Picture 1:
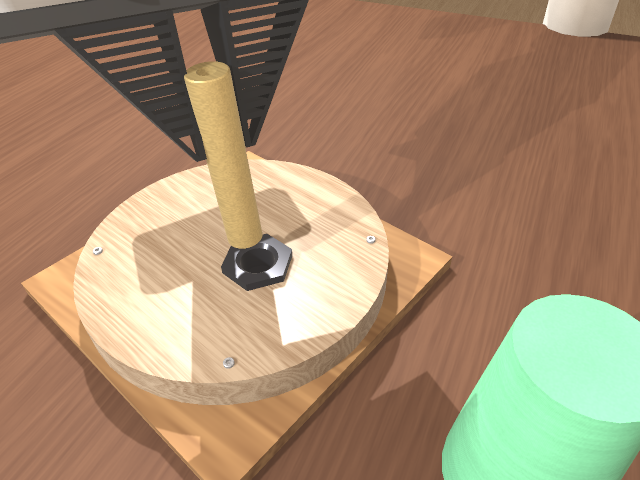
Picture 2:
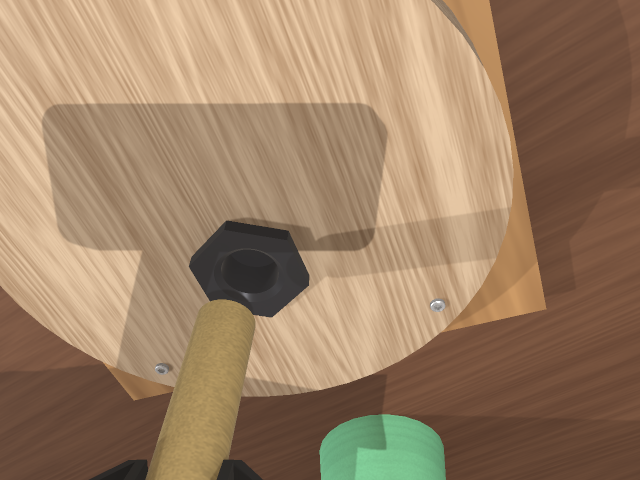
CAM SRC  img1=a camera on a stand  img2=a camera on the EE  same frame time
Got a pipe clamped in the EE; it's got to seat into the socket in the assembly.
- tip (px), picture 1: (245, 236)
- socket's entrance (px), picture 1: (257, 257)
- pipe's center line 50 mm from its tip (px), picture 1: (220, 131)
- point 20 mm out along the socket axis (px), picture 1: (251, 223)
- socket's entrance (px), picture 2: (249, 276)
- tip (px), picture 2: (226, 321)
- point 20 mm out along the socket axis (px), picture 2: (240, 330)
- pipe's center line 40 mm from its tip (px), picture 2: (189, 463)
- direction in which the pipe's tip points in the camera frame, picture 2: [0.06, -0.60, 0.80]
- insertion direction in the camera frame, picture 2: [0.02, -0.61, 0.79]
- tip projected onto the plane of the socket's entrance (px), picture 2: (234, 279)
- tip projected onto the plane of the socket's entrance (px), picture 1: (249, 262)
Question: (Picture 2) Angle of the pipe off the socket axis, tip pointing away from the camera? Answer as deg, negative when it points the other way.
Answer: 0
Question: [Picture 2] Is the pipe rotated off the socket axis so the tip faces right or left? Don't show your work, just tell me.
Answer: right
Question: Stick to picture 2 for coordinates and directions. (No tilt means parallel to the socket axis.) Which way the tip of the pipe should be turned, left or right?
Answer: It should be turned to the left.
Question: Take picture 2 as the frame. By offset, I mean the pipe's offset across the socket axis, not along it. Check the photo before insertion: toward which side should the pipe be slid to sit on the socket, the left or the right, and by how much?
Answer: The right, 3.7 mm
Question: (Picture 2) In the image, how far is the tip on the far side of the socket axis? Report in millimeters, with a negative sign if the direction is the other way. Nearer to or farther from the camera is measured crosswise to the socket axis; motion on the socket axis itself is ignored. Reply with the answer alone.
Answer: 2.0
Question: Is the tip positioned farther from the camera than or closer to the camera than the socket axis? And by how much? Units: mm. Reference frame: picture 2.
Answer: farther, 2.0 mm
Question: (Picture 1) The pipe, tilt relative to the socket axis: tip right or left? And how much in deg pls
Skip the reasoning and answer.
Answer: right, 2 deg
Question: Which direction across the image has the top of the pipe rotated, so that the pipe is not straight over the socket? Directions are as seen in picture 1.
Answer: Left
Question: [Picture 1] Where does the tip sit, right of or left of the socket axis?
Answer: left
